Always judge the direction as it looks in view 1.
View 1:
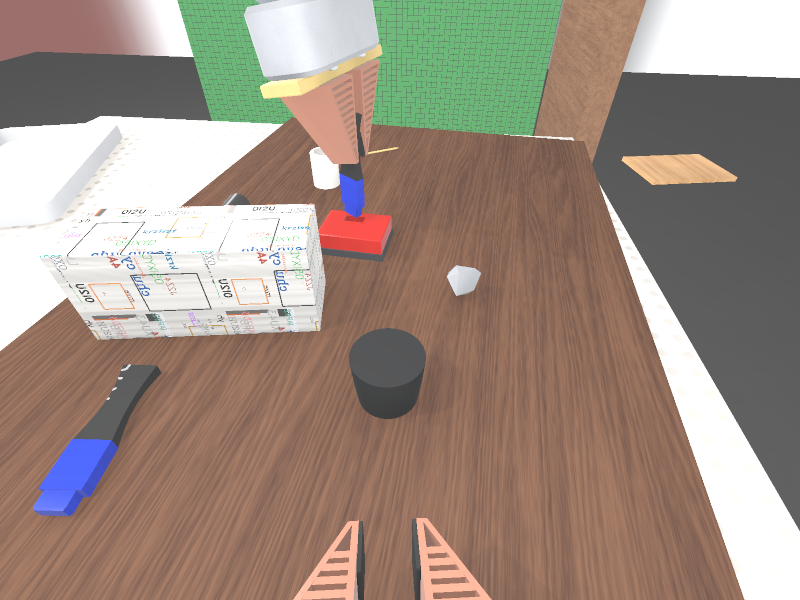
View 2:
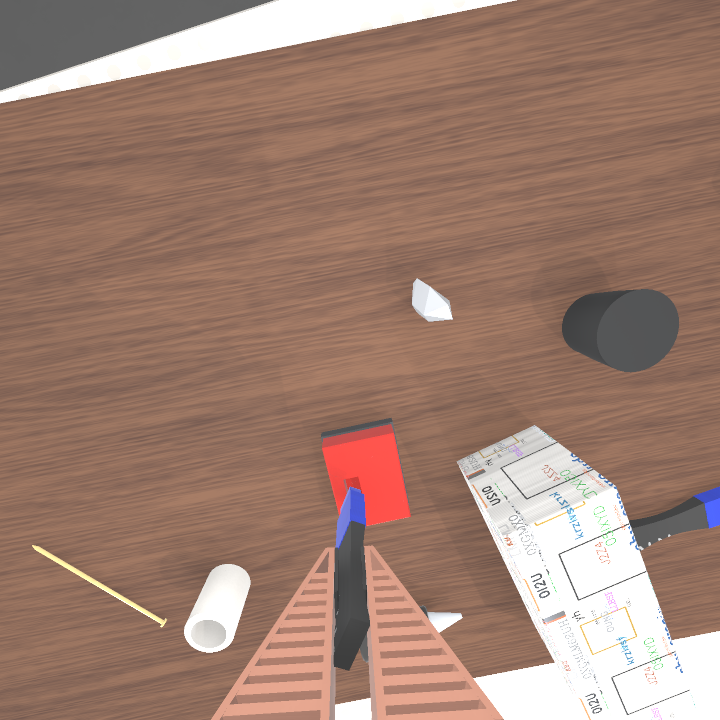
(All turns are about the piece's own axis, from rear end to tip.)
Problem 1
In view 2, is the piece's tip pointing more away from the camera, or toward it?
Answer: Away
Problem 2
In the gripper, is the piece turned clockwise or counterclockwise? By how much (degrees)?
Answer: 21.7° clockwise
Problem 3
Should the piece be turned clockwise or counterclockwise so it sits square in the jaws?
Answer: Counterclockwise
